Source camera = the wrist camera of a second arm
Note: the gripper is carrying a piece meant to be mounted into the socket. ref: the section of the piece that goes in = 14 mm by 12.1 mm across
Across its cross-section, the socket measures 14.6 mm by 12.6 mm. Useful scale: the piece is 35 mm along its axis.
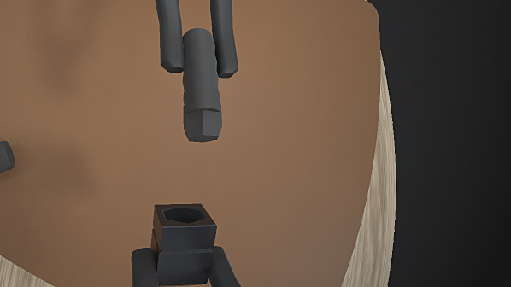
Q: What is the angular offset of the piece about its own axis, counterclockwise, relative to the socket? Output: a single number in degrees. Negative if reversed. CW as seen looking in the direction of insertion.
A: -16
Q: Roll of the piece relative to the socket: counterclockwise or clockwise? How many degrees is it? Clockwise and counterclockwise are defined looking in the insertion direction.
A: Clockwise, 16 deg
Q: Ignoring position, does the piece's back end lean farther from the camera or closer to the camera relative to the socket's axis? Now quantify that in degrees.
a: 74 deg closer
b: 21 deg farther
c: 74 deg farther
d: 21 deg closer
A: b
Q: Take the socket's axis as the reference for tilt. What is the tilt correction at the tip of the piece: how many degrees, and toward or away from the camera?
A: 21° away from the camera
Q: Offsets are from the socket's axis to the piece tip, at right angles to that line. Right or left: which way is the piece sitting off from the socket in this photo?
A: right
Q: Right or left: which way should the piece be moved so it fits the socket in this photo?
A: left
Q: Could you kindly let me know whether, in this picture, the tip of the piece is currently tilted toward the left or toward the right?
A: The tip is tilted toward the right.
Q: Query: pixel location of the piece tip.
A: (203, 138)
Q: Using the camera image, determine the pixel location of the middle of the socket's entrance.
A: (183, 214)
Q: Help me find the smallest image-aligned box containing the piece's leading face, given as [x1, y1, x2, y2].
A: [188, 135, 218, 142]
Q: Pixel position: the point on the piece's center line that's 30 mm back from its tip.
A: (198, 54)
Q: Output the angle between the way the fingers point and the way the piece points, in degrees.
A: 0 deg
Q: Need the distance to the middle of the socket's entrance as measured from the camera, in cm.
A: 10.8 cm
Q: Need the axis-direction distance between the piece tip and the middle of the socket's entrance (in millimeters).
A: 26 mm
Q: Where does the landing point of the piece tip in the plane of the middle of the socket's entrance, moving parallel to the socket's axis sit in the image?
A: (196, 213)
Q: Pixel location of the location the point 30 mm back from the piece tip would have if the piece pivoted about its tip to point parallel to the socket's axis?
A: (206, 43)
